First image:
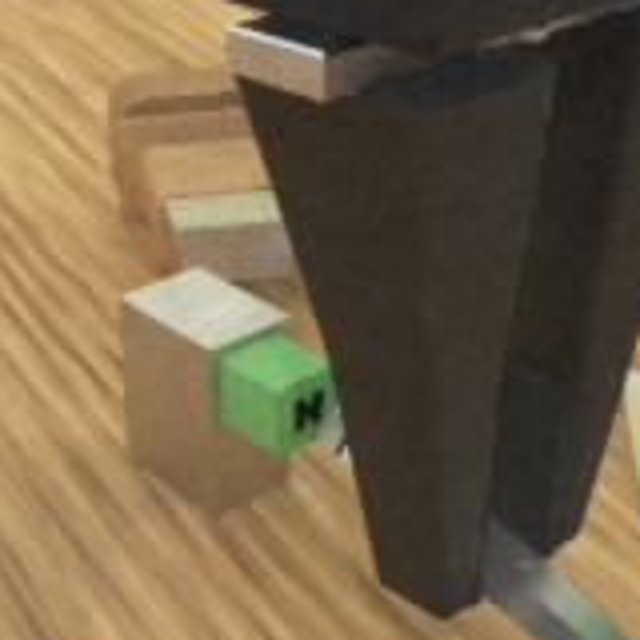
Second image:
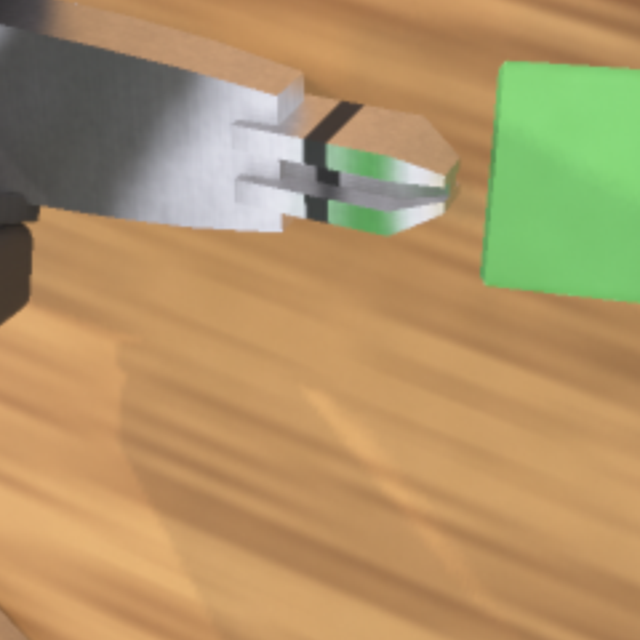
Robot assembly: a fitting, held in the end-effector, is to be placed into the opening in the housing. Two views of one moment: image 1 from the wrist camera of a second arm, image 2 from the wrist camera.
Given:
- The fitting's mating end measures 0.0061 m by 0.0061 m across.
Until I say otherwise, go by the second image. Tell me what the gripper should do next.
Tilt the fitting's tail end 5.8° toward the bottom of the picture and 6.0° toward the viewer, pivoting on its leading end. Turn it 27.6° anticlockwise, as seen from its tail end. Move the fitting 1 mm toward the top of the picture. Then slide it straight in.
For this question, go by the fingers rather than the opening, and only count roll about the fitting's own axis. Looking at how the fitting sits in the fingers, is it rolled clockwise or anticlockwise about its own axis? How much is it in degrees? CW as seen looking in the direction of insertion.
27.1° clockwise
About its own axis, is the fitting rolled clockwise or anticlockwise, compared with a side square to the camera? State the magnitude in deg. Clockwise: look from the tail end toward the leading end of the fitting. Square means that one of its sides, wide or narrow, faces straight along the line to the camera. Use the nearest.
31.0° clockwise
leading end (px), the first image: (327, 416)
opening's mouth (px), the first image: (308, 411)
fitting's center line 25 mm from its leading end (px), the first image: (418, 495)
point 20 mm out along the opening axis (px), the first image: (389, 459)
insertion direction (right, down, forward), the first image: [-0.65, -0.40, 0.64]
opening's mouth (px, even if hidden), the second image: (509, 172)
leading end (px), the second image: (452, 185)
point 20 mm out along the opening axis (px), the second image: (220, 146)
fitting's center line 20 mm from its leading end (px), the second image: (185, 131)
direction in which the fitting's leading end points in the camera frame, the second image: [0.87, 0.19, -0.45]
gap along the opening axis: 4 mm
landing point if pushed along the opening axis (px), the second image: (507, 190)
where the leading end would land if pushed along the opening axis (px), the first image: (313, 408)
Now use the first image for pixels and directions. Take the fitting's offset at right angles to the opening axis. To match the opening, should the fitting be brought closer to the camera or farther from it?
Closer
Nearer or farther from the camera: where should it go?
nearer
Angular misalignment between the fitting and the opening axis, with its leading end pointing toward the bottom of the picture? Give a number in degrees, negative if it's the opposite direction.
-8.3
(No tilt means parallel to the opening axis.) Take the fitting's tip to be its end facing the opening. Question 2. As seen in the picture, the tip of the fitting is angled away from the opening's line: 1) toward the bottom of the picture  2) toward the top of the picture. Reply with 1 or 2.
2
